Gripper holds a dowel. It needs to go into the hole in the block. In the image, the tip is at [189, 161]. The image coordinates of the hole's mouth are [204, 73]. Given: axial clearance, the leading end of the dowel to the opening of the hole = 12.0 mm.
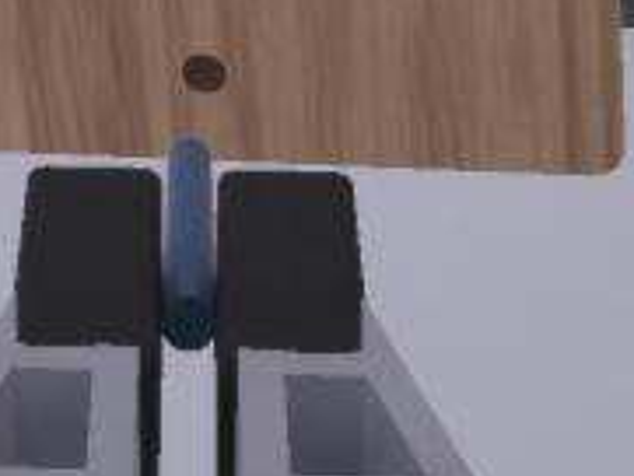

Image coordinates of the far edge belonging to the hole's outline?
[199, 91]

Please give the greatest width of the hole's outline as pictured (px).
45

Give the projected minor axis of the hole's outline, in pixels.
37

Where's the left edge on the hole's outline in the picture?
[182, 67]

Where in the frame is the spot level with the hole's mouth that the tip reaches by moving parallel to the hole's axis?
[210, 81]

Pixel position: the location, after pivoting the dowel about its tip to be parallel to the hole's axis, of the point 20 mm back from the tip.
[147, 322]

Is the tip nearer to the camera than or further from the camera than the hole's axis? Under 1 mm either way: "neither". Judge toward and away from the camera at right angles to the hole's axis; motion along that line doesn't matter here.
neither

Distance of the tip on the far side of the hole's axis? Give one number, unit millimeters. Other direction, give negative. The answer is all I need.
0.6

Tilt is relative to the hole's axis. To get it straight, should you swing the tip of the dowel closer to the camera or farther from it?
closer

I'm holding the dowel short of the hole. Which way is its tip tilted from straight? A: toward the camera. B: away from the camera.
B
